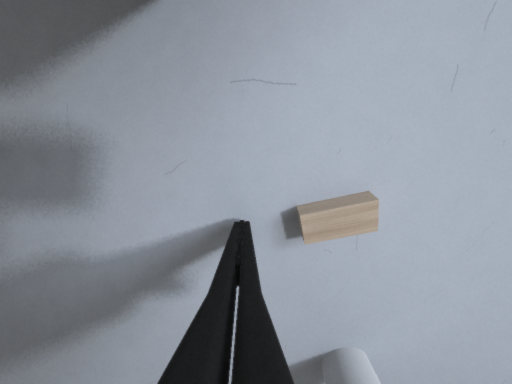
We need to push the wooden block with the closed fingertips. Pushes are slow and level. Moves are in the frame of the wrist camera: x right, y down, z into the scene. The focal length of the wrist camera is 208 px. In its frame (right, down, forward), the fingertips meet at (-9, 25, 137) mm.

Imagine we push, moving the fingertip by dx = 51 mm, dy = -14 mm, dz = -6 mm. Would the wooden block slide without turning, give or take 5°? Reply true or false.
false
